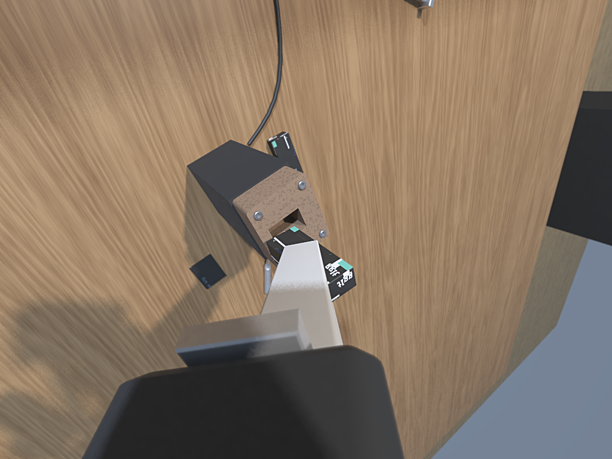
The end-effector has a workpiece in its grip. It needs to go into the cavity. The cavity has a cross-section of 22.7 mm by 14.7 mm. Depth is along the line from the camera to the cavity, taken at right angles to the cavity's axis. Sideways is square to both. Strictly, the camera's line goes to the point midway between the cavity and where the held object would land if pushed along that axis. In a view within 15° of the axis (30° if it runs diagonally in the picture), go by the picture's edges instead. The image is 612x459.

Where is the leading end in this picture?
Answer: (282,241)
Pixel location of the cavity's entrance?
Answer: (288,227)
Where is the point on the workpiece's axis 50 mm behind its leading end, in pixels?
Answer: (334,284)
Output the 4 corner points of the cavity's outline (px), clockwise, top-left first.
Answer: (268,229), (298,207), (306,225), (278,247)
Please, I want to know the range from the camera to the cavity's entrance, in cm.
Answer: 18.6 cm
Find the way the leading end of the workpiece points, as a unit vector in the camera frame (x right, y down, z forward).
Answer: [-0.53, -0.36, 0.76]
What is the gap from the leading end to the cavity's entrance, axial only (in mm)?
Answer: 7.4 mm
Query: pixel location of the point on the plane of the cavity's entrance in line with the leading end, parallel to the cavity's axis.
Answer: (277,236)
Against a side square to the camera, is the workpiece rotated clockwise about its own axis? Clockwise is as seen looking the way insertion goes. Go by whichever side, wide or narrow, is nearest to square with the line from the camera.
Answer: yes
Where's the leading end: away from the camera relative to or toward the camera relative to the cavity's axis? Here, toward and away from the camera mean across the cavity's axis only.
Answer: toward
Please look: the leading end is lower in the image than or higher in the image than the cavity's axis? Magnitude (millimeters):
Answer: lower, 8.5 mm
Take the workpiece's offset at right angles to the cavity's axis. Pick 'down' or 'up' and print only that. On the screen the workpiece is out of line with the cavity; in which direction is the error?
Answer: down
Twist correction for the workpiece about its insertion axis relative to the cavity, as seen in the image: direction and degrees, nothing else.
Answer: counterclockwise 8.6°
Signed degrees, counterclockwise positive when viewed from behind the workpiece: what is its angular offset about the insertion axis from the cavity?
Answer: -8.6
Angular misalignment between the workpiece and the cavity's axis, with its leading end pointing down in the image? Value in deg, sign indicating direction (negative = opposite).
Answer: -0.1
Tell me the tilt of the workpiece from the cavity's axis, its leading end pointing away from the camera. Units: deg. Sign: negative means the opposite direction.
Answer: 0.1
